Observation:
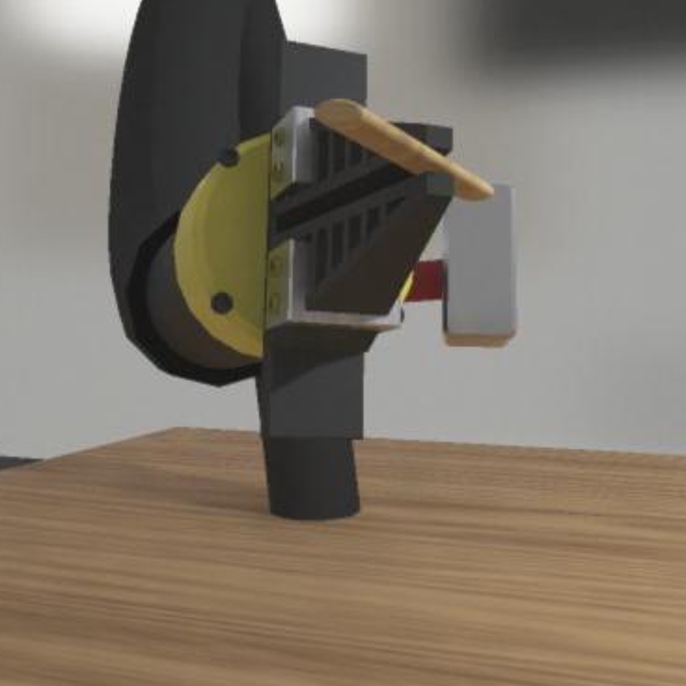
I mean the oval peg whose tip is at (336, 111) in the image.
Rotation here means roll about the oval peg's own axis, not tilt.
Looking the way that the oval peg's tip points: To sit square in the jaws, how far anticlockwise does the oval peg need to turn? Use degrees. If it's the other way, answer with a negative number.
-13.2
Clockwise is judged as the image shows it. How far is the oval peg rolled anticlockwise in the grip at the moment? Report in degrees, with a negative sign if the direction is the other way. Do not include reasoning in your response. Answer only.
-13.2
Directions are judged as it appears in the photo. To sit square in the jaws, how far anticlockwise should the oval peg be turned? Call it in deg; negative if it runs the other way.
13.2
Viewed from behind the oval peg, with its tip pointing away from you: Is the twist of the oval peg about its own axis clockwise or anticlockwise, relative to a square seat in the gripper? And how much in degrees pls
Anticlockwise, 13.2 degrees
